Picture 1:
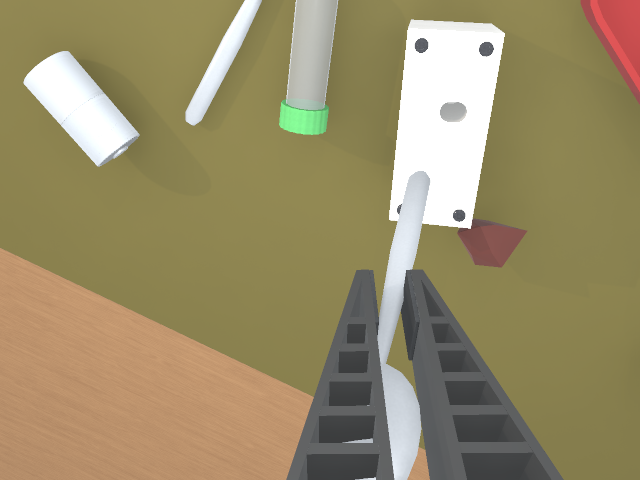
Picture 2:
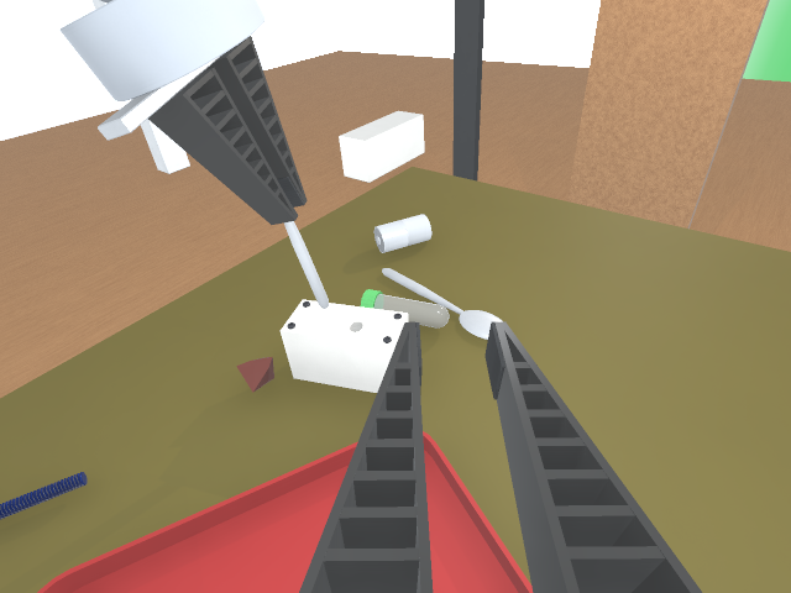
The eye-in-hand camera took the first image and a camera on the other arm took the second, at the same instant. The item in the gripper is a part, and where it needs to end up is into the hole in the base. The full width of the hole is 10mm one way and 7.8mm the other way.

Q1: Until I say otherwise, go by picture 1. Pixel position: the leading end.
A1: (420, 175)
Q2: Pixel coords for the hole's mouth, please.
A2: (453, 112)
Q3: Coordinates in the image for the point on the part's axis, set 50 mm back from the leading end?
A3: (401, 260)
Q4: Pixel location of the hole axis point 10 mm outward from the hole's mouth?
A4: (454, 118)
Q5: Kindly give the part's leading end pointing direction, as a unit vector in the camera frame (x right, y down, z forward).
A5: [0.26, -0.64, 0.72]
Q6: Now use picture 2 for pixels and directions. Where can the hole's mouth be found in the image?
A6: (356, 326)
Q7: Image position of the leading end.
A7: (325, 306)
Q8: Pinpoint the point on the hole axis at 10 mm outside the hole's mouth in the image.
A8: (354, 314)
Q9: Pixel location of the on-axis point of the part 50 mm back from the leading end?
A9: (295, 238)
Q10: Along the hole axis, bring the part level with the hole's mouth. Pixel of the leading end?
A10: (327, 312)
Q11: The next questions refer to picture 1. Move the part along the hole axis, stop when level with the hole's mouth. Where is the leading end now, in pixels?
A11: (420, 170)
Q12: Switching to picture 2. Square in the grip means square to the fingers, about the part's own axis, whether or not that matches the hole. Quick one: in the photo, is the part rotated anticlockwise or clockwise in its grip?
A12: It's rotated anticlockwise in its grip.
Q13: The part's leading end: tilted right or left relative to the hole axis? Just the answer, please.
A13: right
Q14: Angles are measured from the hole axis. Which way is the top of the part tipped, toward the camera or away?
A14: away
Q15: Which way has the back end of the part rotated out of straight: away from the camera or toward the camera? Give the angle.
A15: Away from the camera, 12°
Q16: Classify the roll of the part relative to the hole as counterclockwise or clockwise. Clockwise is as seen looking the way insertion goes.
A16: counterclockwise
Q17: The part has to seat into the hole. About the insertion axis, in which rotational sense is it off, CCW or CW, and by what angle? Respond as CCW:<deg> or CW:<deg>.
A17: CCW:14
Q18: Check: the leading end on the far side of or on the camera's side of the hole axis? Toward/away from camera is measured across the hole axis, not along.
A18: far side
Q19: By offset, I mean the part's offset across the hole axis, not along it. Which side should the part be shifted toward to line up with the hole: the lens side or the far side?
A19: the lens side
